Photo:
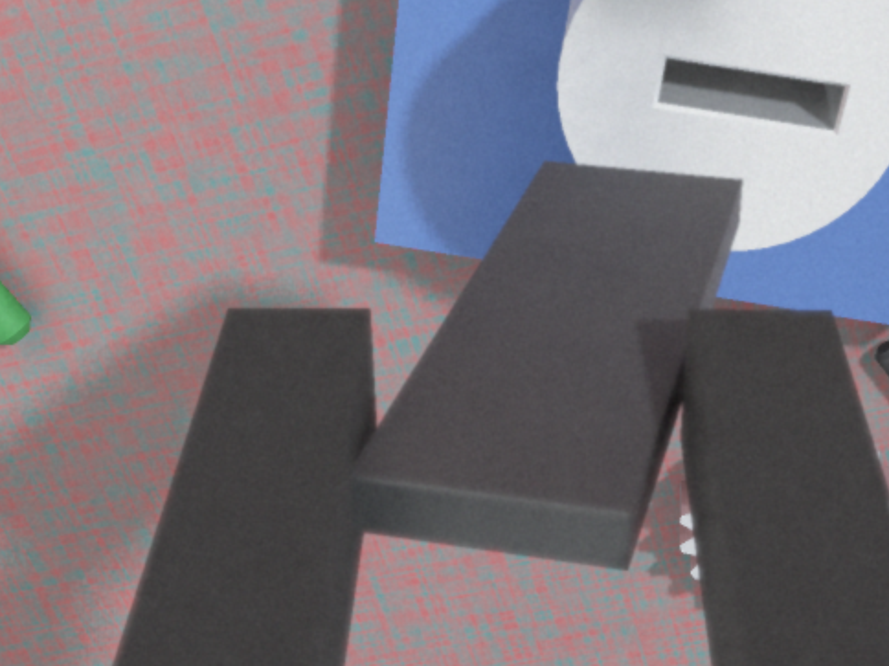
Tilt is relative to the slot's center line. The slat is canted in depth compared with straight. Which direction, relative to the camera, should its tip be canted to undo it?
Toward the camera

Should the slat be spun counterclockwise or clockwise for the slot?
Clockwise

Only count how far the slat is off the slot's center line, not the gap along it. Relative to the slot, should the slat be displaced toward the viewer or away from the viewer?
Away from the viewer

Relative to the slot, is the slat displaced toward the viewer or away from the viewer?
Toward the viewer

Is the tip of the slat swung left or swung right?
It's swung right.

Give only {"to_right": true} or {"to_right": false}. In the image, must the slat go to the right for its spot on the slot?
{"to_right": true}

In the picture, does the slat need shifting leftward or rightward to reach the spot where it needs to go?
It needs shifting rightward.
